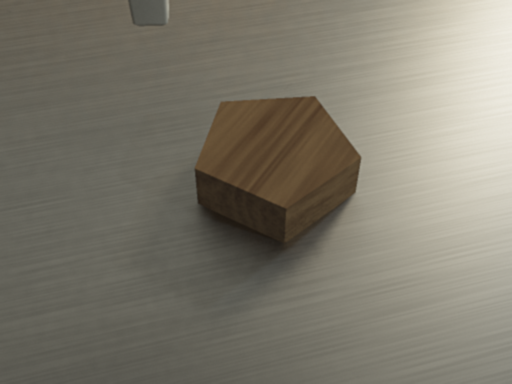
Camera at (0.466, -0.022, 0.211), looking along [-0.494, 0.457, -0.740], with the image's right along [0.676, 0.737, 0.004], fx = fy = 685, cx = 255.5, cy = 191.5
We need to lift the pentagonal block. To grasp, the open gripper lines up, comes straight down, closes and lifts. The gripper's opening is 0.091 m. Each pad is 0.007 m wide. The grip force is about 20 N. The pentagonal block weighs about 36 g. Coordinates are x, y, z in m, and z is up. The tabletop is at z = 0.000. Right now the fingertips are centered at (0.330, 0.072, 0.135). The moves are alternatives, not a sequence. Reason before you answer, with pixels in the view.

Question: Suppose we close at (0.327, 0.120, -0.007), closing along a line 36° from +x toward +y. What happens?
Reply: Open fingertips: (178, 176) and (386, 207)
Their height above the table: -0.007 m
Way in: a finger hits the table at (175, 169).
Answer: A finger hits the table on the way in.

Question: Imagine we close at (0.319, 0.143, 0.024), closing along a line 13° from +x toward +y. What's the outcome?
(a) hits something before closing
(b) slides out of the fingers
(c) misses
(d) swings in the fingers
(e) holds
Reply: Open fingertips: (219, 66) and (406, 147)
Their height above the table: 0.024 m
Way in: clear.
Between the pads: nothing. They close 0.004 m short of it.
Answer: c

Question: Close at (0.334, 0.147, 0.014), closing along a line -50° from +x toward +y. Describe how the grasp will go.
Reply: Open fingertips: (331, 217) and (343, 69)
Their height above the table: 0.014 m
Way in: clear.
The fingers overlap it by 0.007 m from their tips.
They meet a corner or a slope.
That's too steep for friction to hold.
Answer: It slips out as the fingers close.

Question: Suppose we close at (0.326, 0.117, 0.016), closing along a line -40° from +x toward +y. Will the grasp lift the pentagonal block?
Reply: Open fingertips: (266, 86) and (282, 247)
Their height above the table: 0.016 m
Way in: clear.
The fingers overlap it by 0.005 m from their tips.
Width at the pads: 0.062 m
Once gripped, the pads press on it head-on.
Weight: about 36 g
Center of mass: (274, 161), 0.004 m horizontally from the middle of where it's gripped
The pads can hold that.
Answer: Yes.

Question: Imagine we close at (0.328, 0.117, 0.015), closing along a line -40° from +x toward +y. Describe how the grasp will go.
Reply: Open fingertips: (270, 88) and (285, 249)
Their height above the table: 0.015 m
Way in: clear.
The fingers overlap it by 0.006 m from their tips.
Width at the pads: 0.062 m
Once gripped, the pads press on it head-on.
Weight: about 36 g
Center of mass: (274, 161), 0.004 m horizontally from the middle of where it's gripped
The pads can hold that.
Answer: It's held firmly, and lifts cleanly.
